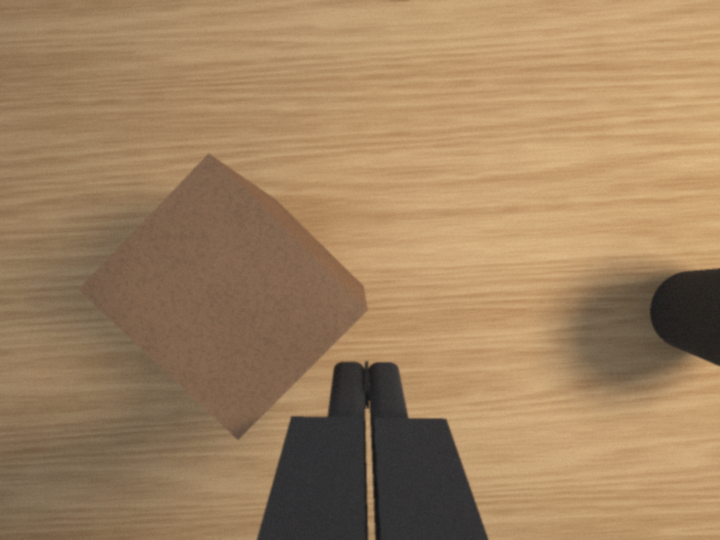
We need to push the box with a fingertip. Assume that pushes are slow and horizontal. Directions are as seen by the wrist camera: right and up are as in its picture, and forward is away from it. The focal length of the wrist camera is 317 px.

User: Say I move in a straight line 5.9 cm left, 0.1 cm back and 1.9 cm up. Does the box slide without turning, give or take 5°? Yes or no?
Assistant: No

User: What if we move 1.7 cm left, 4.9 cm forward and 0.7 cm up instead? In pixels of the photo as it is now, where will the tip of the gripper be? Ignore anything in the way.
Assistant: [336, 331]

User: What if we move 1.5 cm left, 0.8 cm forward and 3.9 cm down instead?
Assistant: [333, 447]

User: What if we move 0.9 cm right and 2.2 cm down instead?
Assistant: [386, 419]

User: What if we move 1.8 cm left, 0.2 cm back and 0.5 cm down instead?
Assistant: [323, 383]

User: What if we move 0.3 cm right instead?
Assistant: [373, 369]

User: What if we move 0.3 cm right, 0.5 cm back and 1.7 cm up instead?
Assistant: [372, 333]
